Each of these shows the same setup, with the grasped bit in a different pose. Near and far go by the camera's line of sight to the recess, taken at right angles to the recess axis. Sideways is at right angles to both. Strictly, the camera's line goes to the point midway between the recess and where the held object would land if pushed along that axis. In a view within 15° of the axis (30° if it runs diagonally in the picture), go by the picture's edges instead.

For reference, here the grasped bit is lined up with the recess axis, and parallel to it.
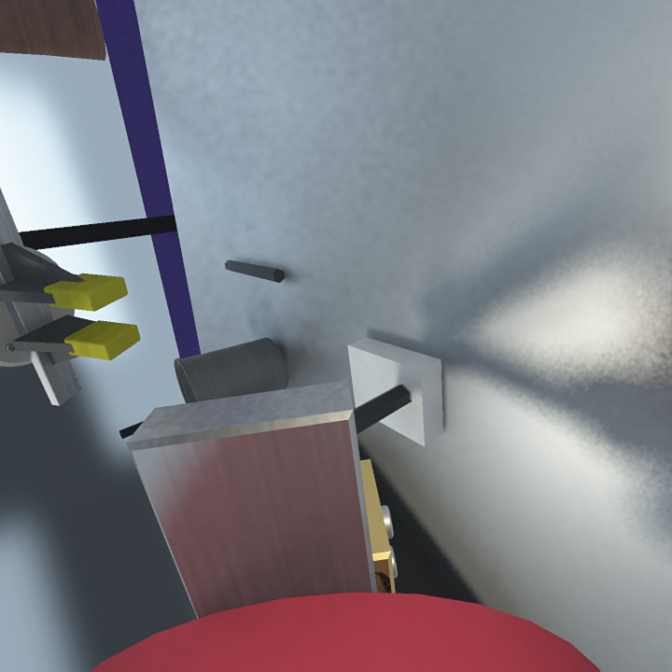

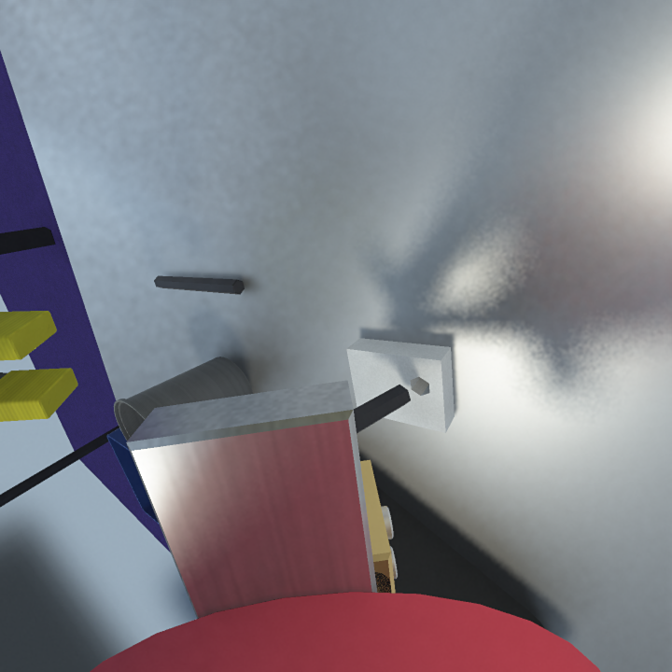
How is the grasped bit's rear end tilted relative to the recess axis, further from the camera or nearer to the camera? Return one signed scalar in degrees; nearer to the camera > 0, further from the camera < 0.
-8

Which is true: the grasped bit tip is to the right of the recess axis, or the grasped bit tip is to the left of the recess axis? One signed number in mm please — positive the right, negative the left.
-3

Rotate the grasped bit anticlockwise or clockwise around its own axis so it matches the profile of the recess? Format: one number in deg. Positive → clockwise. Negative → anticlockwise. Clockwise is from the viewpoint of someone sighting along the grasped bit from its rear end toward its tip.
15

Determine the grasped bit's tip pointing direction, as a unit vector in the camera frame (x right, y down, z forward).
[0.79, -0.30, 0.53]

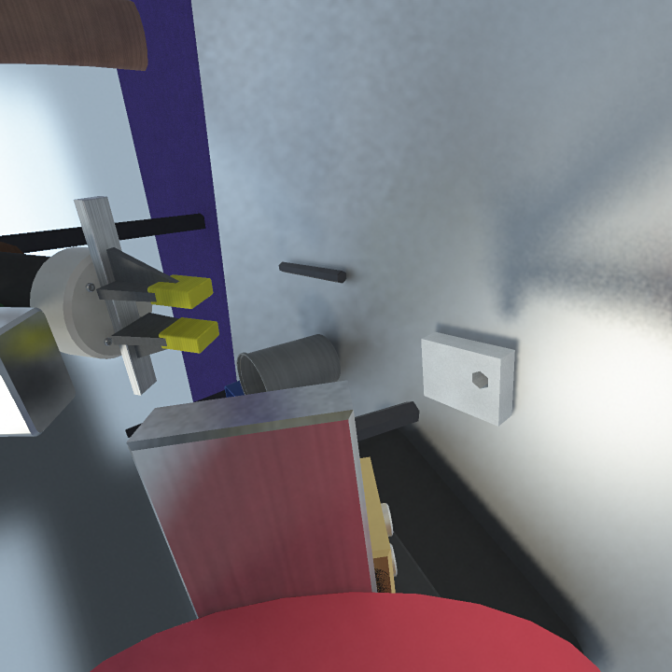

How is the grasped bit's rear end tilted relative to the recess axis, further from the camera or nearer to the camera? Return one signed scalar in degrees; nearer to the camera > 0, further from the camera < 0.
-2

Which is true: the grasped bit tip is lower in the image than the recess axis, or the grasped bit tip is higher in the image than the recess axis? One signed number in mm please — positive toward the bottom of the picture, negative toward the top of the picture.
-4

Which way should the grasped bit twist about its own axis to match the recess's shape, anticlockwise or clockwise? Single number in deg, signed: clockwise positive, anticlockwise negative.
-4

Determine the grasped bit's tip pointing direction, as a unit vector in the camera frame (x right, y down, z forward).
[0.89, -0.15, 0.44]

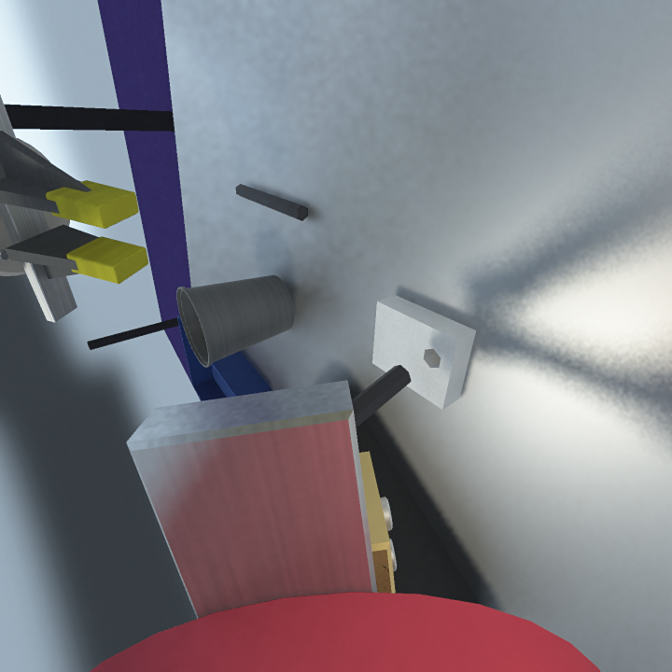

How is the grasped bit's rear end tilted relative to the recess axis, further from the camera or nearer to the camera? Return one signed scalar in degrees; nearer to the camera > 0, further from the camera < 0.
-13

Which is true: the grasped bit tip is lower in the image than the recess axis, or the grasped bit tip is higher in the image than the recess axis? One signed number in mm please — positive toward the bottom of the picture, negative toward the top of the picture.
0

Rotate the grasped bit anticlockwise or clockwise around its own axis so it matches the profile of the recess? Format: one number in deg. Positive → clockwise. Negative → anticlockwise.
12

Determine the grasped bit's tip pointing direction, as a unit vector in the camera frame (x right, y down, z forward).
[0.77, -0.53, 0.37]
